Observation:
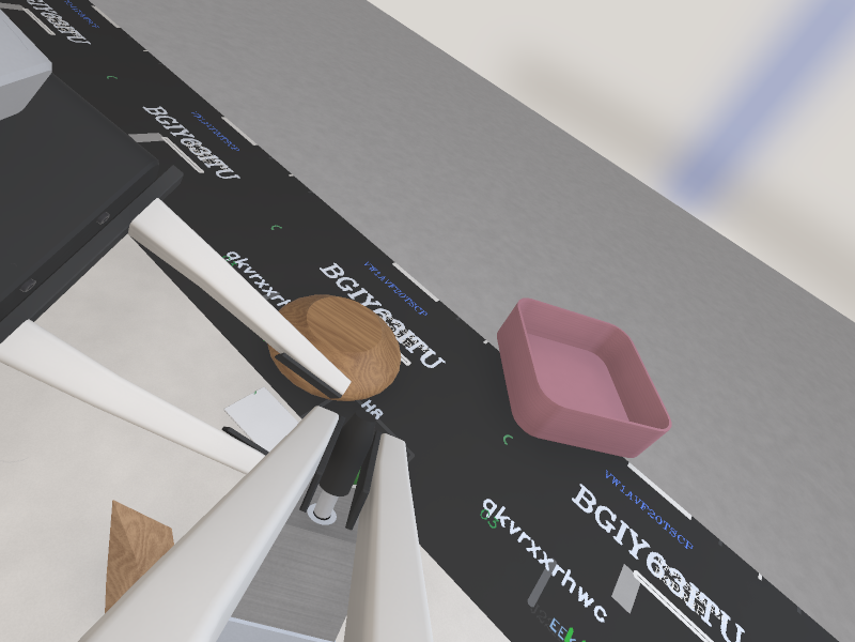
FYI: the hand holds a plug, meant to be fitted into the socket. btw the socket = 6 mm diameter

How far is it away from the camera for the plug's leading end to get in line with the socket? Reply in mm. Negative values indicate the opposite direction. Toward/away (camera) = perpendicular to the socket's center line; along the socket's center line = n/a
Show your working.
Leading end at (321, 514), socket at (322, 513)
Gap along the axis ≈ 2.6 mm
Pushed straight in, it lands at (318, 520)
Its miss has a component of 7.9 px toward the camera
Scale that way ≈ 2.09 px/mm
Offset = 7.9 / 2.09 = 3.8 mm
Answer: 3.8
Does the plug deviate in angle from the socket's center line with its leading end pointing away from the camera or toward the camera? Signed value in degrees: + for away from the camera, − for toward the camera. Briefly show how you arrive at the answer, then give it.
Leading end at (321, 514)
30 mm back along its center line: (357, 434)
If it were straight, that would be at (353, 435)
The difference has a component of 2.7 px away from the camera
At about 1.62 px/mm, that's 2.7 / 1.62 = 1.7 mm
Its rear end leans asin(1.7 / 30) = 3° that way, so its leading end points toward the camera
Answer: -3
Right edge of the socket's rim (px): (330, 517)
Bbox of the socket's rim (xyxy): [313, 507, 330, 520]
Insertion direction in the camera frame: [-0.38, 0.89, 0.23]
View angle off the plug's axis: 55°
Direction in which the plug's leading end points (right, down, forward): [-0.41, 0.89, 0.18]
